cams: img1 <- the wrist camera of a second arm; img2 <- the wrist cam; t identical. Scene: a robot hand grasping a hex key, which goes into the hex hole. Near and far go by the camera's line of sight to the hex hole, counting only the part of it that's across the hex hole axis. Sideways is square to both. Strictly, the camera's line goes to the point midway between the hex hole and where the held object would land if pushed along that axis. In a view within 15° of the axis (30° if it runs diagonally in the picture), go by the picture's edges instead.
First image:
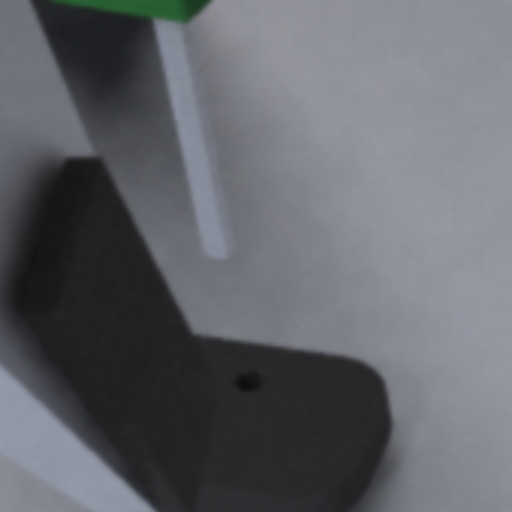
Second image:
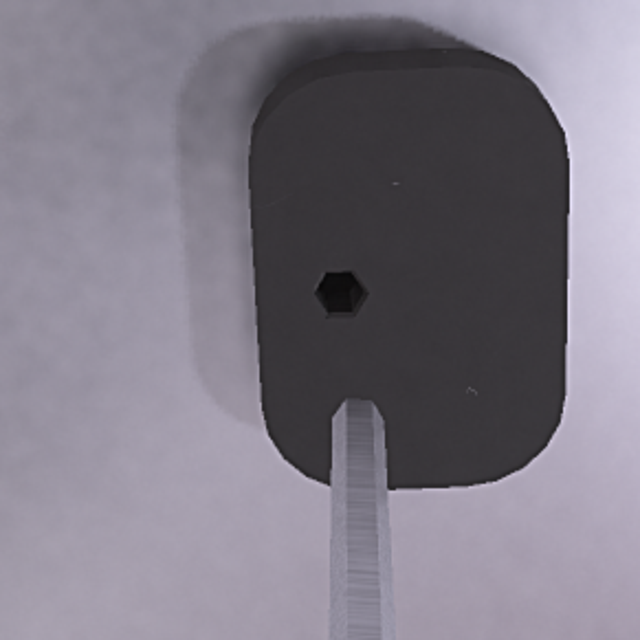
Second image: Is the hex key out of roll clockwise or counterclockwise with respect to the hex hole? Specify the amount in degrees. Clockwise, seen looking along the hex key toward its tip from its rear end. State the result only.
Clockwise, 5°

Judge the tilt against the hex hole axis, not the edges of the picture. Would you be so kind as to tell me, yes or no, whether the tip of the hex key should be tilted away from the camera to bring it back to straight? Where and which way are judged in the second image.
No

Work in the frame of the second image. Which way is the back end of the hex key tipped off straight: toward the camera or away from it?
The back end is tipped toward the camera.

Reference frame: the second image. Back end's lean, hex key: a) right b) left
b

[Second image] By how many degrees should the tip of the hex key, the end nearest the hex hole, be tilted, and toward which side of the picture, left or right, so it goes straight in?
3° to the left

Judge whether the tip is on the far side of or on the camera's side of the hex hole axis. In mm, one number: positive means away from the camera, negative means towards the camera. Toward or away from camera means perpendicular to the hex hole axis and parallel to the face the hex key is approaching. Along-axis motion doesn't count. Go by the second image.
-0.7

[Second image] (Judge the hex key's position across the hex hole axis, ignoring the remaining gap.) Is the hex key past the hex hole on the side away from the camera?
No

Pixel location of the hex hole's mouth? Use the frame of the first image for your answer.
[250, 379]

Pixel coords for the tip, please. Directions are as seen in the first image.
[219, 252]

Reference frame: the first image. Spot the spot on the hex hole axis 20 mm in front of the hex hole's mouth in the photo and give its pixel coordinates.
[222, 278]

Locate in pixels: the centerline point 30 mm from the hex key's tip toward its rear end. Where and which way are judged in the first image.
[177, 50]

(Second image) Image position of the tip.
[358, 418]

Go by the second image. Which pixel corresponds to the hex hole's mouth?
[339, 294]

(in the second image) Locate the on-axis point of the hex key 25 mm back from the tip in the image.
[362, 615]

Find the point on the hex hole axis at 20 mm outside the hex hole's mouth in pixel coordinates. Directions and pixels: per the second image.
[352, 396]

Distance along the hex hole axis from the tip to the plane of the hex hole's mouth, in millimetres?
24.8 mm

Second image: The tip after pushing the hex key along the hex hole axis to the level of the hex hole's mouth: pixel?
[340, 287]

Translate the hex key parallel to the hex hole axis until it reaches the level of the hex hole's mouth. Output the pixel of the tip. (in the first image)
[254, 380]
